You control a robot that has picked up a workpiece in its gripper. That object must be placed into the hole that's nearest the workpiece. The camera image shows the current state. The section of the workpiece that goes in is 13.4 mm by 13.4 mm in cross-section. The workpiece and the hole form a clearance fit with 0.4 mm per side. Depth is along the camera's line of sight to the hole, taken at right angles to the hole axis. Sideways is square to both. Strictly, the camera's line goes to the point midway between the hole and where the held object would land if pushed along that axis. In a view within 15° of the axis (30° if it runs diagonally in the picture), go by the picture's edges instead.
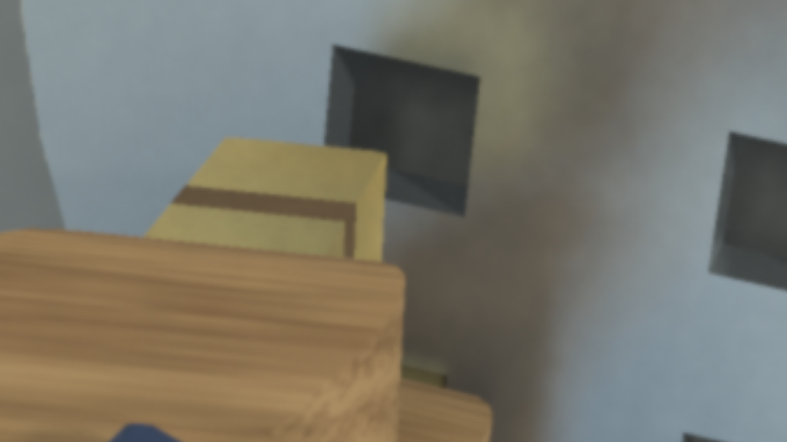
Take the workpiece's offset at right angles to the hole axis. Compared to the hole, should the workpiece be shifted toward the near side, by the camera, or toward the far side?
Toward the near side, 3.7 mm.
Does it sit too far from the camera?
Yes.
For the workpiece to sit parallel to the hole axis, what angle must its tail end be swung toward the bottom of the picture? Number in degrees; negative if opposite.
-7.4
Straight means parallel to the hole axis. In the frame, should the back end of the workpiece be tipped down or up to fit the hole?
up
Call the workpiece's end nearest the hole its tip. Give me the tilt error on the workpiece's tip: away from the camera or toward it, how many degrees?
Away from the camera, 4.9°
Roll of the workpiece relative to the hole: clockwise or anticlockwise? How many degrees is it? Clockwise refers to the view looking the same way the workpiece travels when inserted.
Anticlockwise, 2.6 degrees
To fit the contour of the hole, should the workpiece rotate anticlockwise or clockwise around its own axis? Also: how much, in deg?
Clockwise, 2.6 degrees
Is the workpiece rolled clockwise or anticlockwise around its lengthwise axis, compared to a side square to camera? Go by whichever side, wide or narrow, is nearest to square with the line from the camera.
Anticlockwise
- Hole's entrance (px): (399, 131)
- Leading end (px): (319, 193)
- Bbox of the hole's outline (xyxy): [320, 44, 480, 217]
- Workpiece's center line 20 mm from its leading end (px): (235, 320)
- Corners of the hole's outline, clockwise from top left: (332, 44), (480, 76), (464, 217), (320, 184)
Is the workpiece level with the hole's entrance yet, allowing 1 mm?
No
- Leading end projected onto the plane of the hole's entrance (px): (367, 148)
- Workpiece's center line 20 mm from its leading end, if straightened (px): (195, 311)
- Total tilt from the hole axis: 8.9 degrees
